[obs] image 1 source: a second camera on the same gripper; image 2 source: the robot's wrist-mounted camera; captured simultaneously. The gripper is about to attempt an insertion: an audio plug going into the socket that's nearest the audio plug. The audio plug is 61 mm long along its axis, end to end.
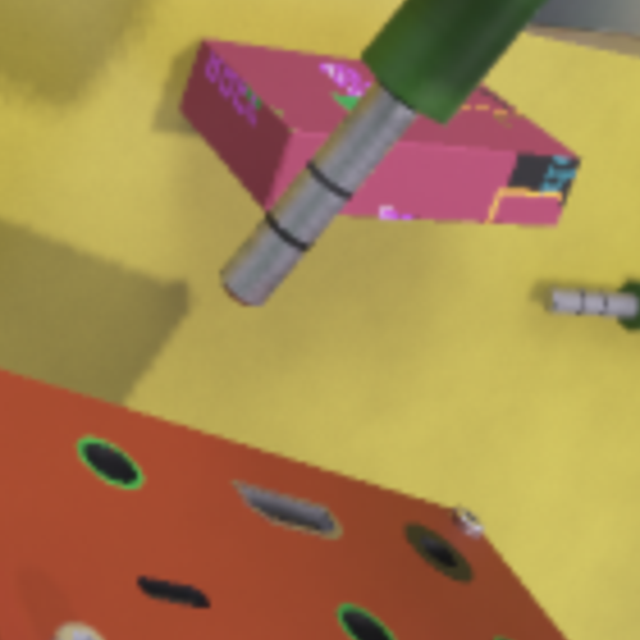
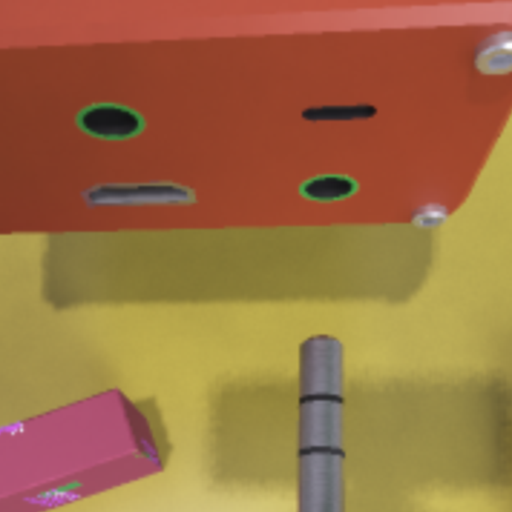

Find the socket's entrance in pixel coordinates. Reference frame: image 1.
[110, 463]
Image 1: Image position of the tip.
[237, 293]
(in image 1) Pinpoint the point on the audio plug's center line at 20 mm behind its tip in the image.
[348, 157]
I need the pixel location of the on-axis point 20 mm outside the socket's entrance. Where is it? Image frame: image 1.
[213, 313]
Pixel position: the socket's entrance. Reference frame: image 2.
[328, 188]
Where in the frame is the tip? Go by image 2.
[321, 340]
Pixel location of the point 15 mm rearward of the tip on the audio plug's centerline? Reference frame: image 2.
[321, 441]
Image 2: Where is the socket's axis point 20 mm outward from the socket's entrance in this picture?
[329, 319]
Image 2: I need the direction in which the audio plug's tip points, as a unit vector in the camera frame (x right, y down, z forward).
[0.04, -0.97, 0.23]
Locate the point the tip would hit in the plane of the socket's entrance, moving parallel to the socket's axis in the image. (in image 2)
[320, 188]
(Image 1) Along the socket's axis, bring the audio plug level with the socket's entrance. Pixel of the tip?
[118, 465]
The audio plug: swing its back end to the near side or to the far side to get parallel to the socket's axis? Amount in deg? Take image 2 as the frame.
6° to the far side
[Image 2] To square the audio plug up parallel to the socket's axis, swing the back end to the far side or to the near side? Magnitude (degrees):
6° to the far side
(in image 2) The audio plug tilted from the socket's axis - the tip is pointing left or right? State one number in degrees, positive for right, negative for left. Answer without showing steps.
0
